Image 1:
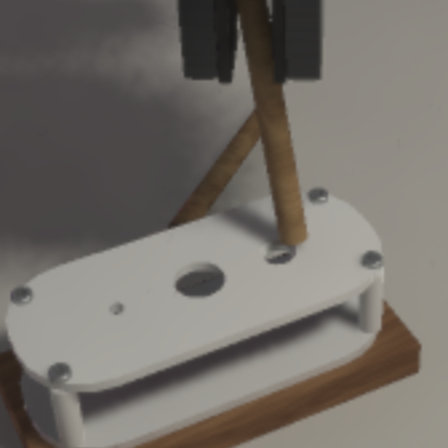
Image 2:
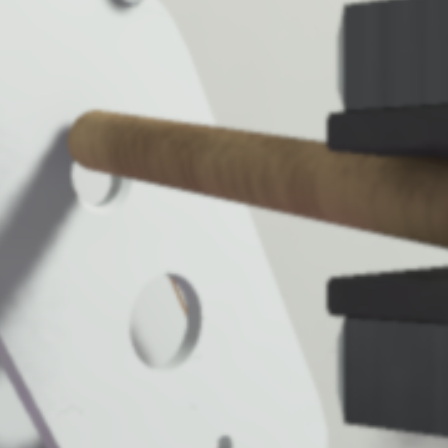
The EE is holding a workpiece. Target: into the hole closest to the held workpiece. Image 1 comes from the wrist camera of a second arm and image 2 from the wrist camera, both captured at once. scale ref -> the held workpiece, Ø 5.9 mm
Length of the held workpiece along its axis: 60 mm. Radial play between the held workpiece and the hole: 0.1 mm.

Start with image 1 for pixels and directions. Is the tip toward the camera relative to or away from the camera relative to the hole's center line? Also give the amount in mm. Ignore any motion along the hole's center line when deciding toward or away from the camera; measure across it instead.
2.2 mm away
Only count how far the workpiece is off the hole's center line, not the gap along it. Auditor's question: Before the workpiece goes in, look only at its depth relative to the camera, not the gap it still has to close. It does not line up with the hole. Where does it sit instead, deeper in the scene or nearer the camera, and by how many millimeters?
Deeper in the scene, 2.2 mm
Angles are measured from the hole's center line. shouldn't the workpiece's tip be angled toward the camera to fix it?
no
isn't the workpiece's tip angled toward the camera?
yes
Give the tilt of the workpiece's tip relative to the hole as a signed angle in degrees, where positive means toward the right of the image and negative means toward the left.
+8°
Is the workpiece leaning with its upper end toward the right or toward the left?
Its upper end is leaning toward the left.
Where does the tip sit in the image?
(293, 238)
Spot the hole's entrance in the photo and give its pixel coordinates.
(277, 252)
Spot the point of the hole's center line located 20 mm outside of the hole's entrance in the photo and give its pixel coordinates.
(275, 176)
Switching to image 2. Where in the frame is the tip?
(96, 140)
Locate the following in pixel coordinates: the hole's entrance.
(102, 175)
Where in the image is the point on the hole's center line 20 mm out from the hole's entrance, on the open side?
(257, 170)
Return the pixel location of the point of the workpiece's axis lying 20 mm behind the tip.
(222, 163)
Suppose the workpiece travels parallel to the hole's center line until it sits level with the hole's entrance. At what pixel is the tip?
(83, 141)
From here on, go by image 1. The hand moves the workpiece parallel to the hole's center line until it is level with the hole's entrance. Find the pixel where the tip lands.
(294, 244)
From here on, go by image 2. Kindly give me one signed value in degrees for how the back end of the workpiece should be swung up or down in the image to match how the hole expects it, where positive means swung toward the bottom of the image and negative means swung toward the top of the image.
-7°
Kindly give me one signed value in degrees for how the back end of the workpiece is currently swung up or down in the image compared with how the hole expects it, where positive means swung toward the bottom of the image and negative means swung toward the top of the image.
+7°
